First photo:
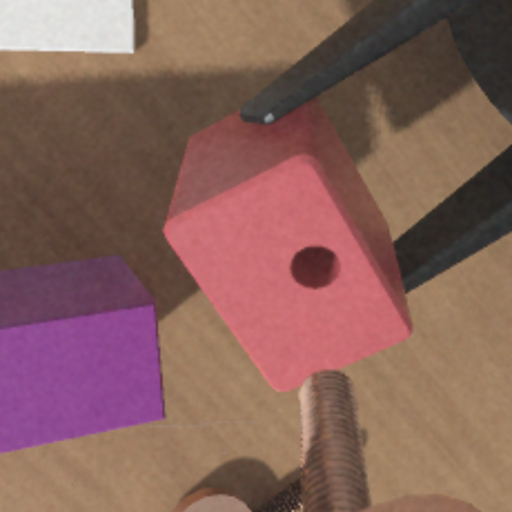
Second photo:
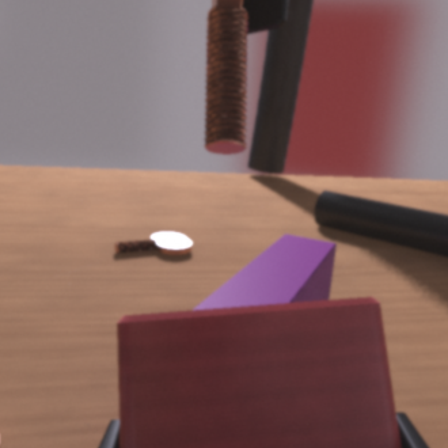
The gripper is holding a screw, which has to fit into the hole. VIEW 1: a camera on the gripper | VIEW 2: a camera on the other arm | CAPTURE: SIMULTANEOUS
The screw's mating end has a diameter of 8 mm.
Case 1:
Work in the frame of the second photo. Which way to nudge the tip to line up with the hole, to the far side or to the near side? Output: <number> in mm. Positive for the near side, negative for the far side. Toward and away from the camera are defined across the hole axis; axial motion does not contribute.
0.3
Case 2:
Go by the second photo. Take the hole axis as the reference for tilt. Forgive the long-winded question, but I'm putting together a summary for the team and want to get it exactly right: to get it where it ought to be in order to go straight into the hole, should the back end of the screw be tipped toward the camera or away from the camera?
Away
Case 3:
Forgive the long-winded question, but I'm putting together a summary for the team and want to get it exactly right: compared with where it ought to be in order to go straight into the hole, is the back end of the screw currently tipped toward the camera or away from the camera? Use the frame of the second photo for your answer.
Toward
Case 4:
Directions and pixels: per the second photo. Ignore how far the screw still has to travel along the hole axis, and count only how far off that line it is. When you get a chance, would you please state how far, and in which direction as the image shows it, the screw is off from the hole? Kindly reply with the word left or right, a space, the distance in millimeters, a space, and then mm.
left 2.6 mm
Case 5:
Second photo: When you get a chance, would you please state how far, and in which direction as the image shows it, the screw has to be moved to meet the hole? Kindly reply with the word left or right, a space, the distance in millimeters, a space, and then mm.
right 2.6 mm
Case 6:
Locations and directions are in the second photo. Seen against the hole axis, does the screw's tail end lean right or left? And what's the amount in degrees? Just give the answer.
5° right
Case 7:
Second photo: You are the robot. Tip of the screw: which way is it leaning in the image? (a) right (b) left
b
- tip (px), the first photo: [327, 391]
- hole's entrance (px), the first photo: [315, 267]
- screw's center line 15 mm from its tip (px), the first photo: [333, 465]
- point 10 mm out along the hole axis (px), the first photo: [317, 300]
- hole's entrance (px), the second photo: [253, 305]
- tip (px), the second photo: [225, 148]
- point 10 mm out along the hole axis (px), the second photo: [248, 247]
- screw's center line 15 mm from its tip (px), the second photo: [226, 73]
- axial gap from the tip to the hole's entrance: 28.6 mm
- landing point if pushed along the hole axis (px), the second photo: [237, 307]
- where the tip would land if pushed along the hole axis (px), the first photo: [319, 280]
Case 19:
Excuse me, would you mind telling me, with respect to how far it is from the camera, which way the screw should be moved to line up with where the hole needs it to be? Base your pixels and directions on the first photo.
Nearer the camera
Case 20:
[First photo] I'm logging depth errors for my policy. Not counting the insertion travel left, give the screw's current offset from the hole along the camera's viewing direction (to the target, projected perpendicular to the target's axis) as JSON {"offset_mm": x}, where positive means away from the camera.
{"offset_mm": 2.6}
